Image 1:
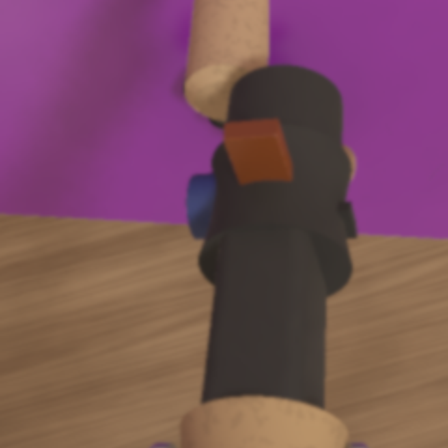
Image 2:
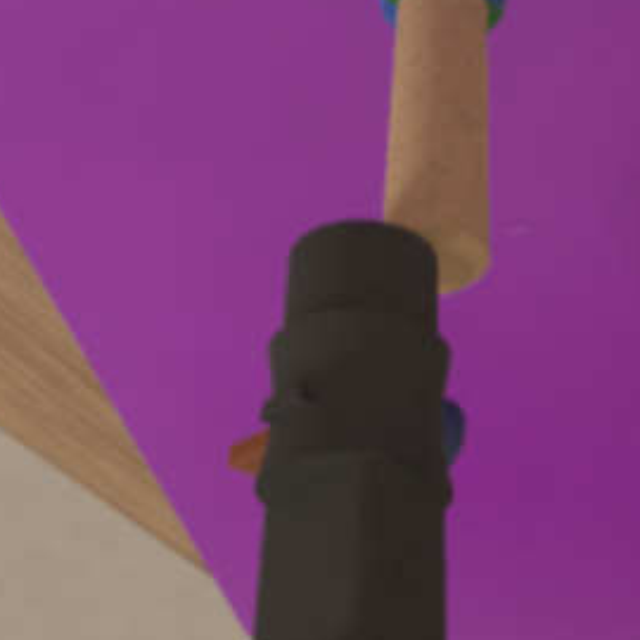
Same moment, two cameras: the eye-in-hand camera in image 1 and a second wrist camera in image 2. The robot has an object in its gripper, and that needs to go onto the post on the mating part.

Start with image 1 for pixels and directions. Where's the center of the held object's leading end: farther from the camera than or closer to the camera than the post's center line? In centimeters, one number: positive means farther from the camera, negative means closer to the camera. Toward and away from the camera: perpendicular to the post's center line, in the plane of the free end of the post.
-0.43
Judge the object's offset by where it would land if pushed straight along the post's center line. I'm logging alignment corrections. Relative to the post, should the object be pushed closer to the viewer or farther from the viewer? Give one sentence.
It should be pushed farther from the viewer.
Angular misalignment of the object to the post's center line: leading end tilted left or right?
Right
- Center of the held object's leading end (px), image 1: (285, 102)
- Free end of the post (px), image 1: (225, 101)
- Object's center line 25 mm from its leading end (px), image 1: (277, 230)
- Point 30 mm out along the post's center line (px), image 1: (216, 253)
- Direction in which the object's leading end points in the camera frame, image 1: [0.05, -0.68, 0.73]
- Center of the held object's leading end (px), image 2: (363, 261)
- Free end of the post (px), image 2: (434, 271)
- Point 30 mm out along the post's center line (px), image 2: (428, 480)
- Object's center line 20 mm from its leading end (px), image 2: (357, 403)
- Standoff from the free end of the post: 0.34 cm
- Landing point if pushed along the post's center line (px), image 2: (365, 240)
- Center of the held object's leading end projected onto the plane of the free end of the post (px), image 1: (285, 86)
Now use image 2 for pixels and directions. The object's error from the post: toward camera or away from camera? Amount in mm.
Toward camera, 6.2 mm.
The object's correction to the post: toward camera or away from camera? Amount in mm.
Away from camera, 6.2 mm.
